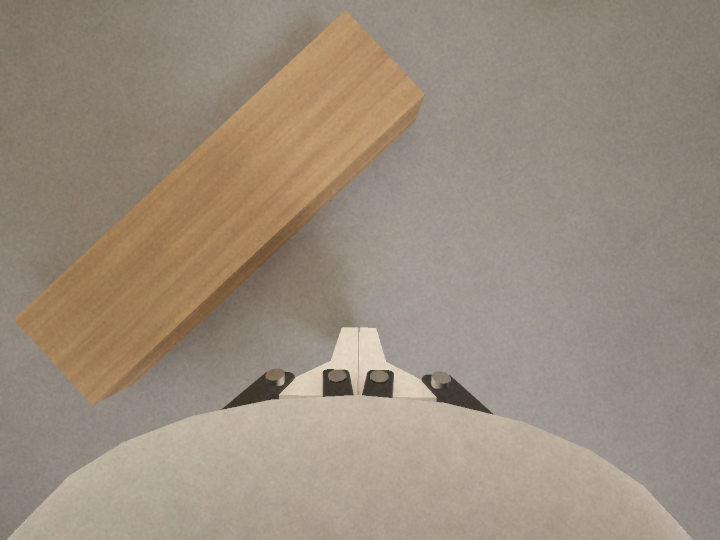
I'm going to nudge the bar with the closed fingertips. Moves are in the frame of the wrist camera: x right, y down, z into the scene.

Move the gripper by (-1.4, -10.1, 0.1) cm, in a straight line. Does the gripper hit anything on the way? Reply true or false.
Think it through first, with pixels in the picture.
Path of the gripper's tip: (358, 344) to (318, 53)
Height above the table: 0.9 cm to 0.9 cm
After 4.3 cm, a finger hits the bar at (307, 202).
Answer: true
